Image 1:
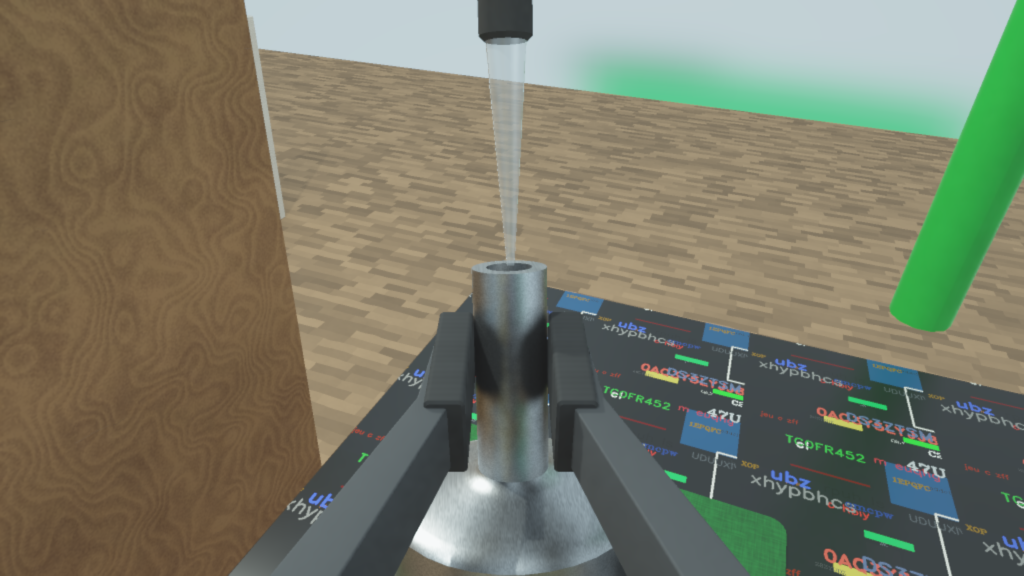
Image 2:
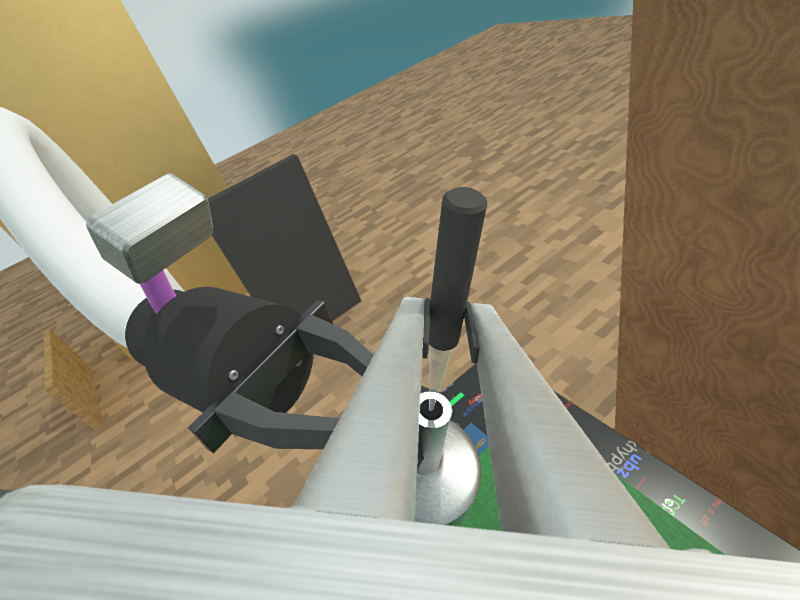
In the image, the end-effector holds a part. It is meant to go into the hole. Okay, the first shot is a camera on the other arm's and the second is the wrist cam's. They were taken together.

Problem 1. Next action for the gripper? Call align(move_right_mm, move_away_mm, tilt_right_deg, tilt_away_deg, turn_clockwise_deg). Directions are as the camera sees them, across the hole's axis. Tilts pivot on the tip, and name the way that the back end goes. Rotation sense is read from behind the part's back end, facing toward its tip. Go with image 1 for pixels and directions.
align(-0.3, 0.0, 0, 0, 0)
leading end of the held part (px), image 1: (510, 264)
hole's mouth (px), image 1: (509, 266)
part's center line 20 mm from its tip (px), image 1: (508, 166)
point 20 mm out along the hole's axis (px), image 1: (507, 169)
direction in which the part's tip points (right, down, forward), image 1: [0.02, 0.98, 0.21]
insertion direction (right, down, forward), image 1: [0.02, 0.98, 0.21]
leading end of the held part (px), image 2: (431, 409)
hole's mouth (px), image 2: (431, 409)
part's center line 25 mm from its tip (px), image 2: (436, 372)
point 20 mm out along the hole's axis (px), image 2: (435, 380)
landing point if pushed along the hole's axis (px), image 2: (430, 409)
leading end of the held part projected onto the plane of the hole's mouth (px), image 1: (510, 266)
